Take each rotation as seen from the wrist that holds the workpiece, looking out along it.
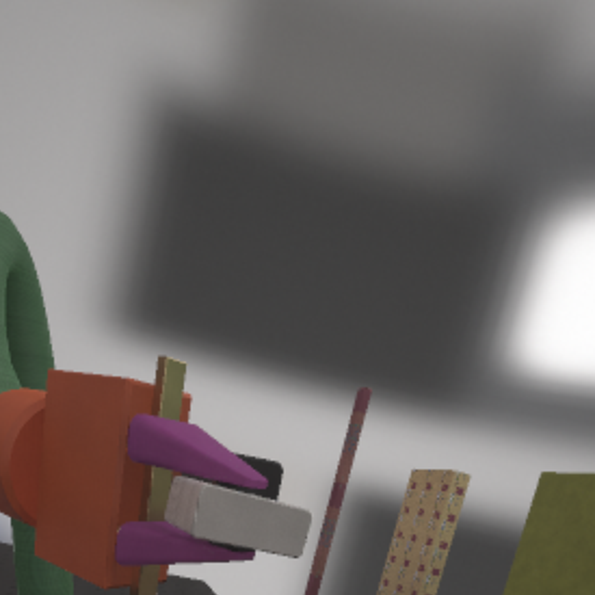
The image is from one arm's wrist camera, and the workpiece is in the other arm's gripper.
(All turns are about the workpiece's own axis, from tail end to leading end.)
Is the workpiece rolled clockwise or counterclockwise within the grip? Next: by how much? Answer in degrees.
6° counterclockwise
